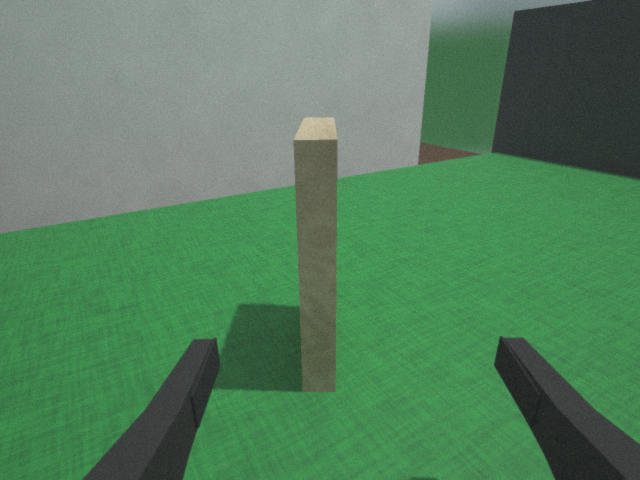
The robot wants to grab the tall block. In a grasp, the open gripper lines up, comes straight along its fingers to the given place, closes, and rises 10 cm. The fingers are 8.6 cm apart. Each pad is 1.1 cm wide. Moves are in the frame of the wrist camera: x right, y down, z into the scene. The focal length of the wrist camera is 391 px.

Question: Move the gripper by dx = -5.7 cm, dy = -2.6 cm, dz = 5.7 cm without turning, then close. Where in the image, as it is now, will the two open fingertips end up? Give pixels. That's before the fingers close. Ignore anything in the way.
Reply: [125, 259] and [313, 258]

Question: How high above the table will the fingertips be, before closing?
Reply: 5.9 cm

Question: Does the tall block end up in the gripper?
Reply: No

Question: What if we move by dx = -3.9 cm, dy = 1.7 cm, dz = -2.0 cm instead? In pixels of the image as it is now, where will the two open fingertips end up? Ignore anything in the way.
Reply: [49, 438] and [381, 438]
